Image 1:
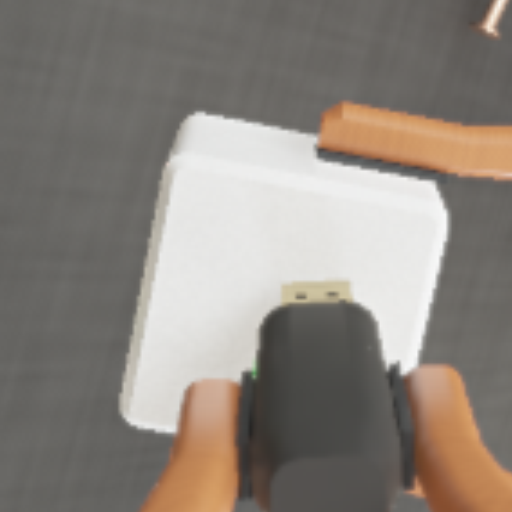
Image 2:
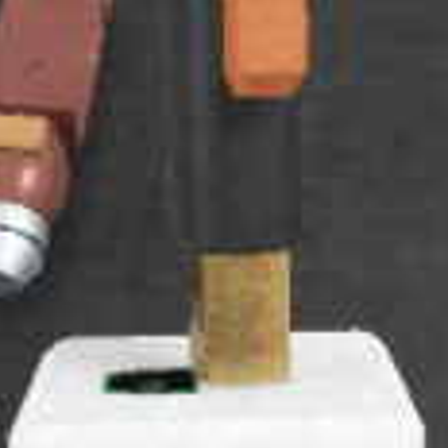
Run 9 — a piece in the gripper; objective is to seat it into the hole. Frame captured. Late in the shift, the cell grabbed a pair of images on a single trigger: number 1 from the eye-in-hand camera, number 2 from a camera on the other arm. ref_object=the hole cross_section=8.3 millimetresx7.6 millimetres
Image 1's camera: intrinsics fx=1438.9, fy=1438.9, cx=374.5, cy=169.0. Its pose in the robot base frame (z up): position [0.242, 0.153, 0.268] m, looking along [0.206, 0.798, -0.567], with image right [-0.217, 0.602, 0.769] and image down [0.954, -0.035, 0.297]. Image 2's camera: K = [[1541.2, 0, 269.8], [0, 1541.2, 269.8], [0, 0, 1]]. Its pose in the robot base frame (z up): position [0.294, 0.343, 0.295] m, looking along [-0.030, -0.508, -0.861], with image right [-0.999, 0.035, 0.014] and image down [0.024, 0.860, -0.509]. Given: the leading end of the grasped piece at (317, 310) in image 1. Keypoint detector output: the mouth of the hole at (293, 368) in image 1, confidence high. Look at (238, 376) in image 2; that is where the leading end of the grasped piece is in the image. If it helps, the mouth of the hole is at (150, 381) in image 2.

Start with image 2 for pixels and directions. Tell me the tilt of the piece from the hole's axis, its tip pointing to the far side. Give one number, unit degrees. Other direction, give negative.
0.1

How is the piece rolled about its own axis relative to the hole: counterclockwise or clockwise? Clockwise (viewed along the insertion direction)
counterclockwise

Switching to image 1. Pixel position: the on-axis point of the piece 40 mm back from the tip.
(325, 453)

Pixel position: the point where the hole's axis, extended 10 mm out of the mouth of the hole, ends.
(293, 400)

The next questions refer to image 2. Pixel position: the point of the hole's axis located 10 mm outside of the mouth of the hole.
(147, 271)

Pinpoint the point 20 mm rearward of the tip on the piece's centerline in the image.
(233, 150)

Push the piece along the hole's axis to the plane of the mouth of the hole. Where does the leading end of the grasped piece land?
(238, 383)

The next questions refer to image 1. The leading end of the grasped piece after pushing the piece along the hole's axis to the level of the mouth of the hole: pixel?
(317, 308)
